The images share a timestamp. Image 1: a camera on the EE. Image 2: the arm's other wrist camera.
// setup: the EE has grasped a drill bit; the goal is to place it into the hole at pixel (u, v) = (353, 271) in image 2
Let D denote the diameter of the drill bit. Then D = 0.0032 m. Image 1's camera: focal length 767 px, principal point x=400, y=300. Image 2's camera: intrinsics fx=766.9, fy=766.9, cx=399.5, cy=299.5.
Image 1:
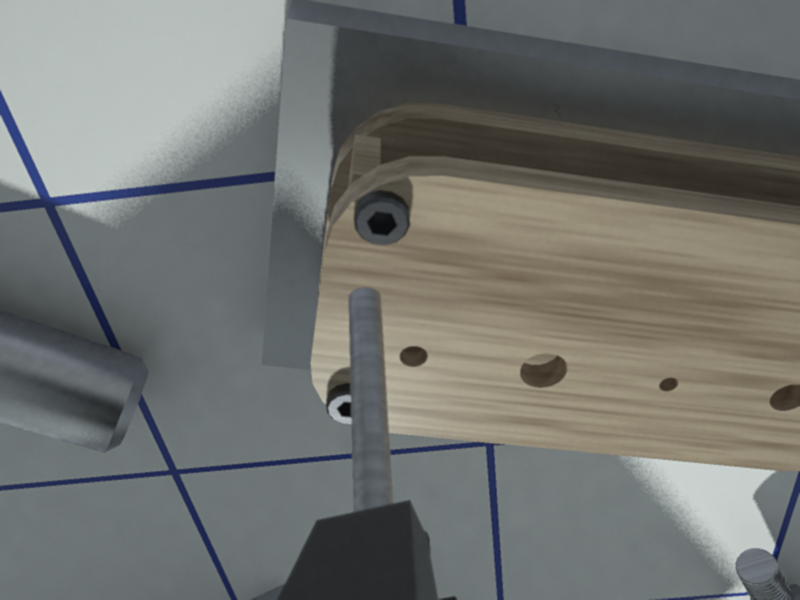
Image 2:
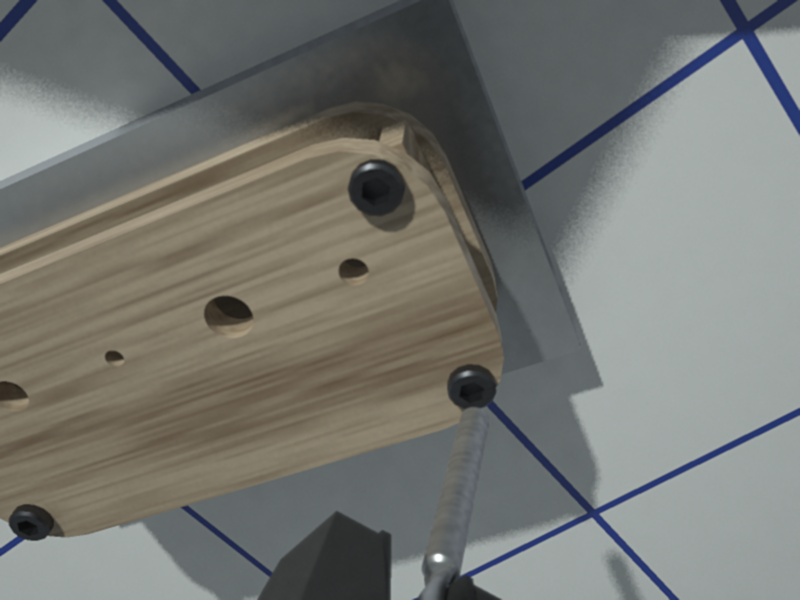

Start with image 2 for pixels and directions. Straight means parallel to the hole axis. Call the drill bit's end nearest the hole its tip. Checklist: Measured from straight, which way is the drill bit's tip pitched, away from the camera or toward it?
The tip is pitched 8.2° away from the camera.
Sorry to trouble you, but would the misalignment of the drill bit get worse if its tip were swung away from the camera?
Yes
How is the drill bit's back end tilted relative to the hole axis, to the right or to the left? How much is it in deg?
left, 9.0°
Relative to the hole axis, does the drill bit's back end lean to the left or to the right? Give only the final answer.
left
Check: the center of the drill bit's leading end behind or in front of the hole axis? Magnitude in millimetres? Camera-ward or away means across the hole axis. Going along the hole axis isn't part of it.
behind, 11.3 mm
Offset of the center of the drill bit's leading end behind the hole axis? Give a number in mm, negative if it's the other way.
11.3
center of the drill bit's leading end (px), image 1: x=364, y=295
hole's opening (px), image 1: x=413, y=356
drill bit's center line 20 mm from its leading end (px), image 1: x=372, y=486
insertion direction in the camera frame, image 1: [-0.02, -0.62, 0.78]
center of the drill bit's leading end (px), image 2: x=475, y=418
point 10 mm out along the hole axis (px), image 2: x=343, y=319
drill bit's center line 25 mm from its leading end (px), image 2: x=438, y=579
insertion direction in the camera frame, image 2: [0.06, -0.51, 0.86]
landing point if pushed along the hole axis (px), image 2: x=472, y=362
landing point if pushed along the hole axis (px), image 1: x=366, y=235
